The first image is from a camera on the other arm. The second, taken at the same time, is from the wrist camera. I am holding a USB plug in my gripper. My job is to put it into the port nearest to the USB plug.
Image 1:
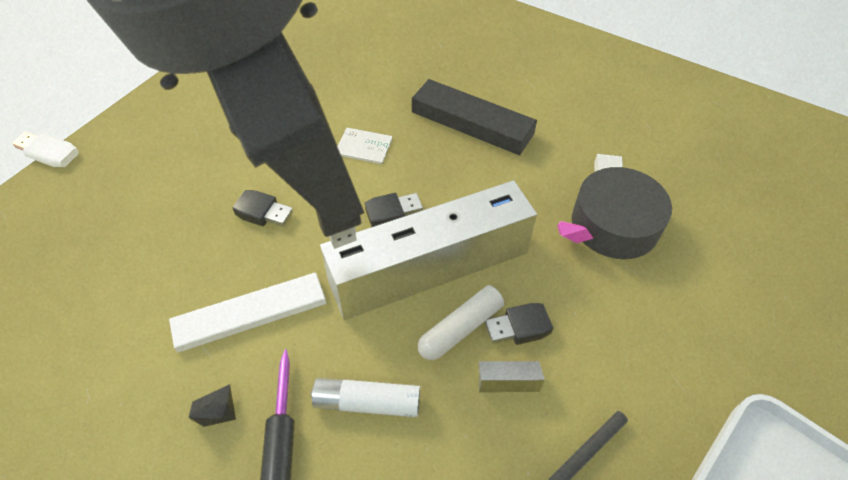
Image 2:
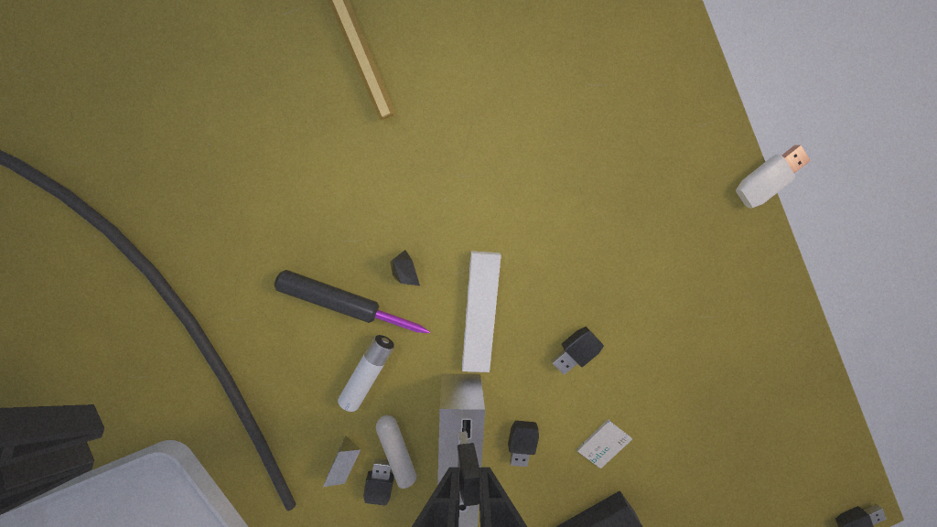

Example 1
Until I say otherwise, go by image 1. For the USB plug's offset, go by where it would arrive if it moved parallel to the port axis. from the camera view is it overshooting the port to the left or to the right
to the left
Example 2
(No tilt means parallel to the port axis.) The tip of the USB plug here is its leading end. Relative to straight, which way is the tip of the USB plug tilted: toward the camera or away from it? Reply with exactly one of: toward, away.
toward
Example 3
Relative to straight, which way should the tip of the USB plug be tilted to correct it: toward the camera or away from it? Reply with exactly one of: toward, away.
away
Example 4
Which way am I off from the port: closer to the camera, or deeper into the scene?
Closer to the camera.
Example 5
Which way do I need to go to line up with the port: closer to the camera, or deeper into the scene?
Deeper into the scene.
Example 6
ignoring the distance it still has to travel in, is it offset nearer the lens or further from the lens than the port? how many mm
nearer the lens, 3.4 mm
